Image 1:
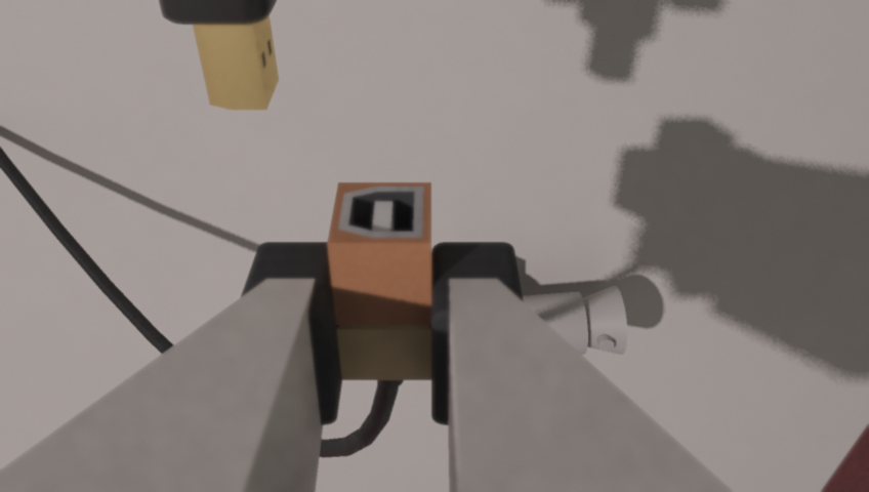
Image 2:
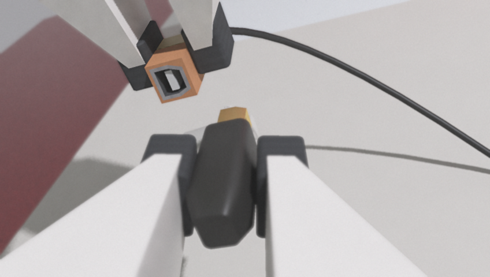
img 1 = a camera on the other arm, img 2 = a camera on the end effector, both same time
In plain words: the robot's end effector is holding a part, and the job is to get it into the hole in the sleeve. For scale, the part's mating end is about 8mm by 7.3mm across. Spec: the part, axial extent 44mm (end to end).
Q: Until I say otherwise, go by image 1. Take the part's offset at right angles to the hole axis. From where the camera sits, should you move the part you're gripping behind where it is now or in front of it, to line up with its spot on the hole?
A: In front
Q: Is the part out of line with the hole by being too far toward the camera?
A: No
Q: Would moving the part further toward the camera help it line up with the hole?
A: Yes
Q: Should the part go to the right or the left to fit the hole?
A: It should go to the right.
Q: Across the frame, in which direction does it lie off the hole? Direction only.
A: left
